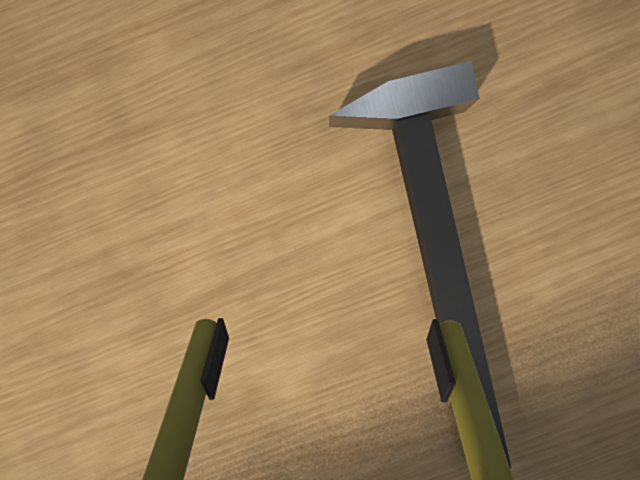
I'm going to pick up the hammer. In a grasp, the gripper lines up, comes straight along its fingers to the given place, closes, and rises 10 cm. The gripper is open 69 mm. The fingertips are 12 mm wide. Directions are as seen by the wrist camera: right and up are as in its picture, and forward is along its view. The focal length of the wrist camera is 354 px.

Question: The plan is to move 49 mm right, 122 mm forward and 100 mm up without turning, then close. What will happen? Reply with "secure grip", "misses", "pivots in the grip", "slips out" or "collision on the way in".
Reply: secure grip

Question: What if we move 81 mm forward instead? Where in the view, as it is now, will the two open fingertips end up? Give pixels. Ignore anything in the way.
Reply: (264, 292) and (385, 293)

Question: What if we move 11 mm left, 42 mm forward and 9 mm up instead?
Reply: (226, 285) and (376, 286)

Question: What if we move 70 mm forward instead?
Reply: (260, 295) and (388, 296)

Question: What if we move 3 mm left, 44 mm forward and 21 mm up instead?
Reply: (245, 258) and (393, 259)

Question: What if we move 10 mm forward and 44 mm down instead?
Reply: (233, 440) and (420, 442)

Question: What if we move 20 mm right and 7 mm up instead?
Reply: (284, 306) and (487, 307)

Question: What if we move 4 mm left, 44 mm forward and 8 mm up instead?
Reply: (242, 286) and (390, 287)
